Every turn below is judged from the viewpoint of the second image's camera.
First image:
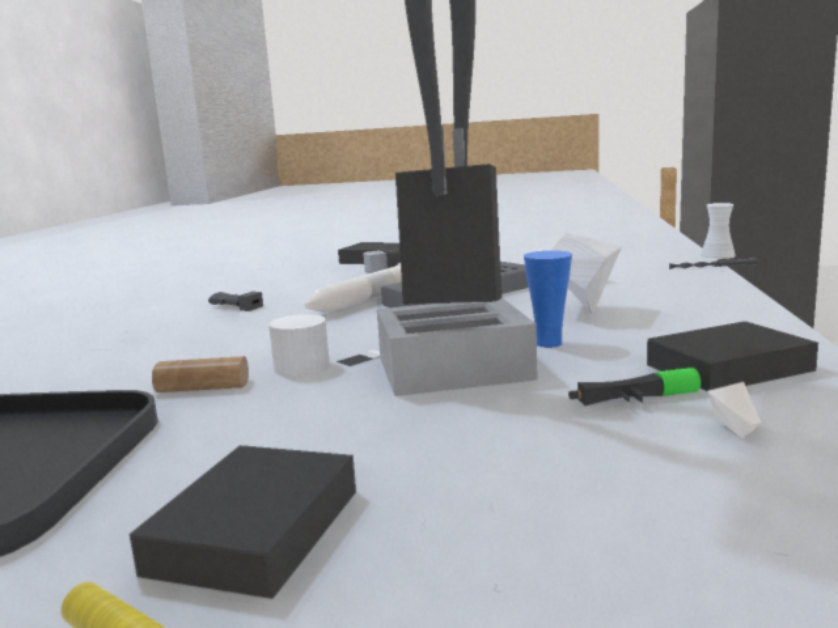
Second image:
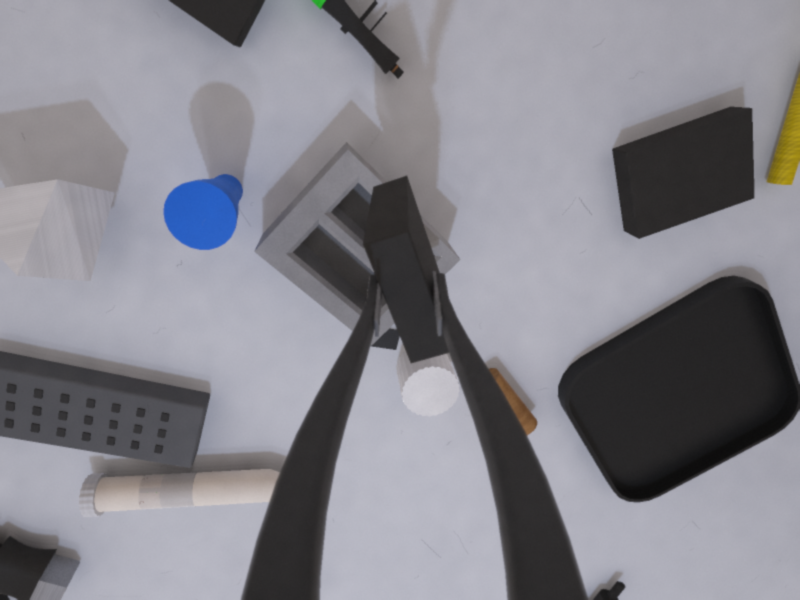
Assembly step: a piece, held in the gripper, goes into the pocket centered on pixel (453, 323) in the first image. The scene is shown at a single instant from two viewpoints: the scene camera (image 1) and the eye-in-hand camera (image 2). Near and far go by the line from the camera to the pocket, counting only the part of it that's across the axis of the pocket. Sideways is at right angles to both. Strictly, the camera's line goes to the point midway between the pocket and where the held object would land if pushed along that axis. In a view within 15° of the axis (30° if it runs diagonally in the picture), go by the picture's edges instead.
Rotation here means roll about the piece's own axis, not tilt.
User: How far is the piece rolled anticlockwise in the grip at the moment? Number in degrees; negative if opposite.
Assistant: 18

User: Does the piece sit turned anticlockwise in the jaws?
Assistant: yes
